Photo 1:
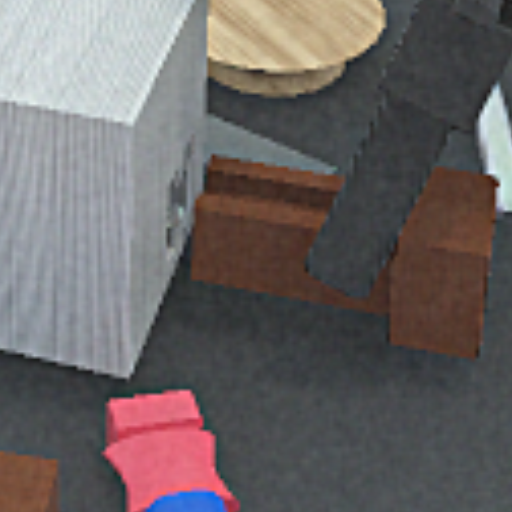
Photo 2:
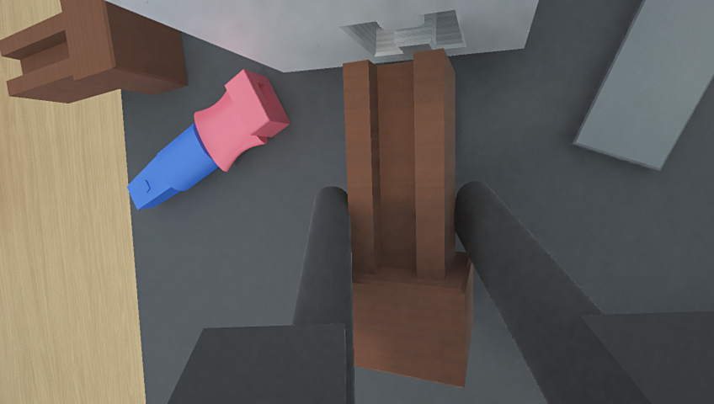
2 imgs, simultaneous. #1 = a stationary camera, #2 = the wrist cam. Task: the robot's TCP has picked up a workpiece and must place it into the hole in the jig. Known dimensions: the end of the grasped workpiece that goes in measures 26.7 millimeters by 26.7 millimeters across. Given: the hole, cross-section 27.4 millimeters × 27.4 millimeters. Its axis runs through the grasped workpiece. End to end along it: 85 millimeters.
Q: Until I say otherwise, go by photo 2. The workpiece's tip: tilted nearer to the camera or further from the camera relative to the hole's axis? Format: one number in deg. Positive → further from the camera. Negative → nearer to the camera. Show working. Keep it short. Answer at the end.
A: Tip at (402, 68)
50 mm back along its center line: (405, 236)
If it were straight, that would be at (399, 235)
The difference has a component of 0.3 px nearer to the camera
At about 0.72 px/mm, that's 0.3 / 0.72 = 0.4 mm
Its tail end leans asin(0.4 / 50) = 0° that way
Final answer: 0
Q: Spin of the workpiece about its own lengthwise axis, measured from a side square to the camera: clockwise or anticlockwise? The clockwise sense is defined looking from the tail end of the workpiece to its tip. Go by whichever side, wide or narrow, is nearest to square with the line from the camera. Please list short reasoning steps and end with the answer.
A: Across its tip, its midline runs from (360, 73) to (450, 61)
Square to the camera, that would run from (357, 71) to (449, 64)
So it's rolled about 14° anticlockwise
Final answer: anticlockwise
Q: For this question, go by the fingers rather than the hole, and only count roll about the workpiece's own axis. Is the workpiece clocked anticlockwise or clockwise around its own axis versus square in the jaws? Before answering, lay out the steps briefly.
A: Across its tip, its midline runs from (360, 73) to (450, 61)
Square in the fingers, that would run from (357, 69) to (448, 66)
So it's rolled about 22° anticlockwise
Final answer: anticlockwise
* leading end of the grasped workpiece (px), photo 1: (201, 216)
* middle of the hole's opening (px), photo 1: (179, 200)
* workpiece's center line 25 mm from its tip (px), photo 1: (284, 230)
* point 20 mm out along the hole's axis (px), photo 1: (244, 213)
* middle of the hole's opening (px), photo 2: (408, 37)
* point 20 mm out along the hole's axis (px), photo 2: (406, 110)
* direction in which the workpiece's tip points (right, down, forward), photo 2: [-0.04, -0.99, -0.12]
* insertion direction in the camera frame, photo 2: [0.00, -0.99, -0.13]
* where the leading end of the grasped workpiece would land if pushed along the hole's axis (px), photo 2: (403, 41)
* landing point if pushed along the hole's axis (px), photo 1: (177, 211)
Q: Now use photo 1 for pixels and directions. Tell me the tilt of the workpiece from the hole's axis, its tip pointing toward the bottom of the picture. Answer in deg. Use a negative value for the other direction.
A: 1
